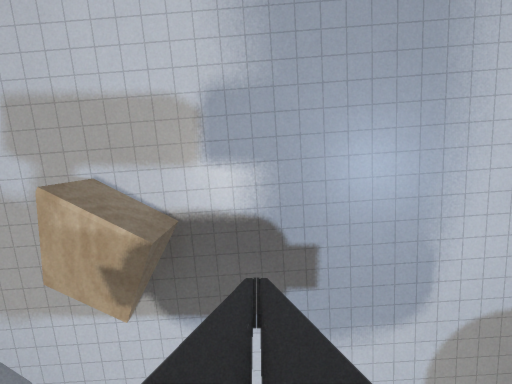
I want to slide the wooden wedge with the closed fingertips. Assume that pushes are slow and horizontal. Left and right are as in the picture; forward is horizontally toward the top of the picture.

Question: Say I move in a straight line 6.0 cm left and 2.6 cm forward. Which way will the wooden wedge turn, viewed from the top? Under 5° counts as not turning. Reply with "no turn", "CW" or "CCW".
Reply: CCW
